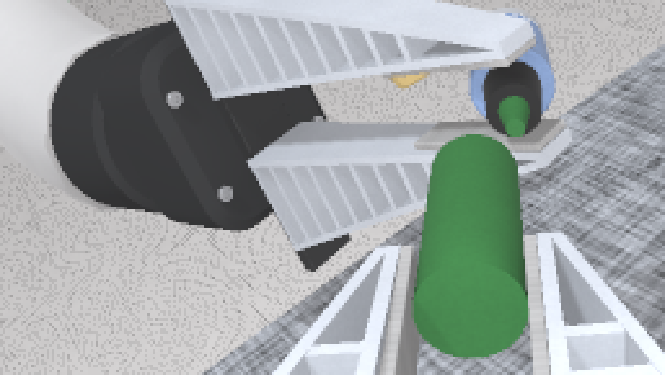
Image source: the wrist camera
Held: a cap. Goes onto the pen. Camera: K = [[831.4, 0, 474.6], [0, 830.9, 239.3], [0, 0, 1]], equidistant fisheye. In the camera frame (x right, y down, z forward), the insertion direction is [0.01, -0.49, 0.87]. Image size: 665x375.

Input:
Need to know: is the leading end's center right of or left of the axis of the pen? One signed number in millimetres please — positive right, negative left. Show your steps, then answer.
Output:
Leading end at (474, 174), pen at (515, 128)
Gap along the axis ≈ 11.7 mm
Pushed straight on, it lands at (475, 149)
Its miss has a component of 41.3 px left
Scale that way ≈ 5.08 px/mm
Offset = 41.3 / 5.08 = 8.1 mm
Answer: -8.1
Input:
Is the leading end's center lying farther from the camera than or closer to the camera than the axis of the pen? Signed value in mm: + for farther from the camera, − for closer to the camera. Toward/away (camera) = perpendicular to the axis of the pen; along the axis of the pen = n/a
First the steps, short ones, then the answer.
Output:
Leading end at (474, 174), pen at (515, 128)
Gap along the axis ≈ 11.7 mm
Pushed straight on, it lands at (475, 149)
Its miss has a component of 19.6 px farther from the camera
Scale that way ≈ 4.67 px/mm
Offset = 19.6 / 4.67 = 4.2 mm
Answer: 4.2
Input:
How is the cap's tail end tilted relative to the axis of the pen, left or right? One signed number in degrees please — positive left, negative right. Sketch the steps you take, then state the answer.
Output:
Leading end at (474, 174)
30 mm back along its center line: (472, 256)
If it were straight, that would be at (472, 256)
The difference has a component of 0.0 px right
At about 6.5 px/mm, that's 0.0 / 6.5 = 0.0 mm
Its tail end leans asin(0.0 / 30) = 0° that way
Answer: 0
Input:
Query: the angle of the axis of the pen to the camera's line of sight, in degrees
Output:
22°
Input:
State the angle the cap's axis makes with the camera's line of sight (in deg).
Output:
25°
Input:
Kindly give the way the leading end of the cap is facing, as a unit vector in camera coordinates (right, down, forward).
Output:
[0.01, -0.49, 0.87]
